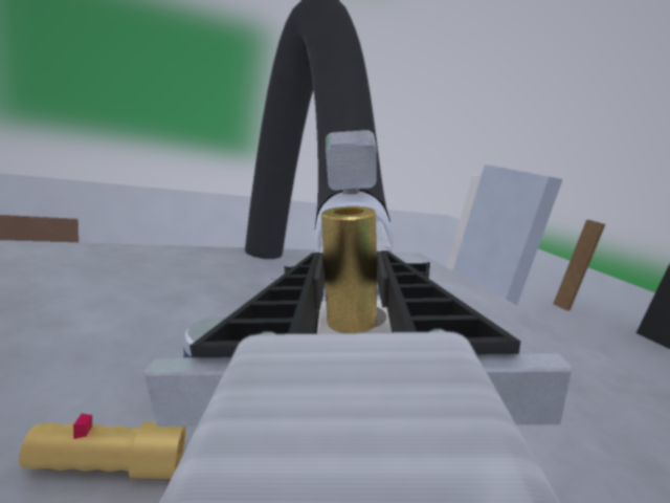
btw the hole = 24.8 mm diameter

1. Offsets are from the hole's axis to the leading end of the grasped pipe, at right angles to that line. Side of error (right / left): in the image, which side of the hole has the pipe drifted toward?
Left
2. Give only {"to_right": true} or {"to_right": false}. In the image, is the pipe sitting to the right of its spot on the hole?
{"to_right": false}
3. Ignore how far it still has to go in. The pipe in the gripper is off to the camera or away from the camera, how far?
To the camera, 4.8 mm.
